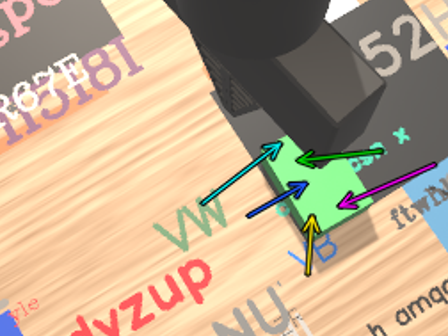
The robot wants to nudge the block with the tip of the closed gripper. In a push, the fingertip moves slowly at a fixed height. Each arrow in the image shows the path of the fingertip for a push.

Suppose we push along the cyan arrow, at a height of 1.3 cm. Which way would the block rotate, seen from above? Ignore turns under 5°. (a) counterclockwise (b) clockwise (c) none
b

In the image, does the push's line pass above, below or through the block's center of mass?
Above it

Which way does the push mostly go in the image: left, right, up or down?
right

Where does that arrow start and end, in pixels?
From [202, 203] to [279, 144]
